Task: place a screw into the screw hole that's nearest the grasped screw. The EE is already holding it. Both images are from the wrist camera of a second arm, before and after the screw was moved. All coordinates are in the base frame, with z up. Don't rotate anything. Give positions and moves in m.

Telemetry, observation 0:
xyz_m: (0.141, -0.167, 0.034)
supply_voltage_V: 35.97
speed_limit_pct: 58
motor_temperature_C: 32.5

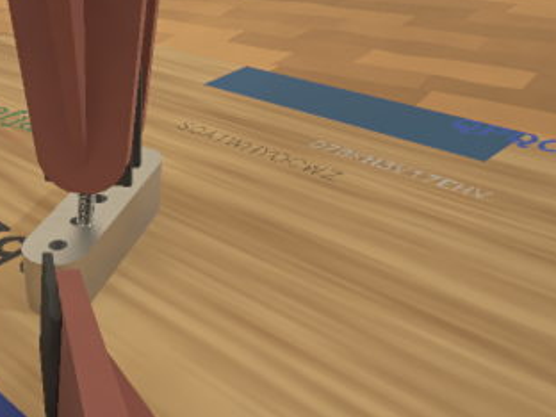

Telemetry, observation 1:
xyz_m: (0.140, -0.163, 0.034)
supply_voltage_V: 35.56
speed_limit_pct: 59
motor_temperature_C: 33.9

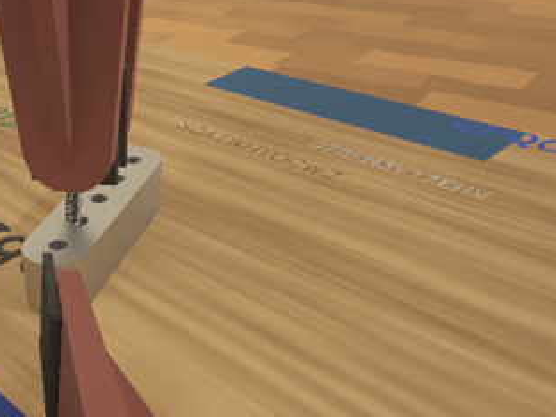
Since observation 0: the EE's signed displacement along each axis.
(-0.001, 0.004, 0.000)
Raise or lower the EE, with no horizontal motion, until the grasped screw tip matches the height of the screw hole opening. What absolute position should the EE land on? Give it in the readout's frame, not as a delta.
(0.140, -0.163, 0.034)
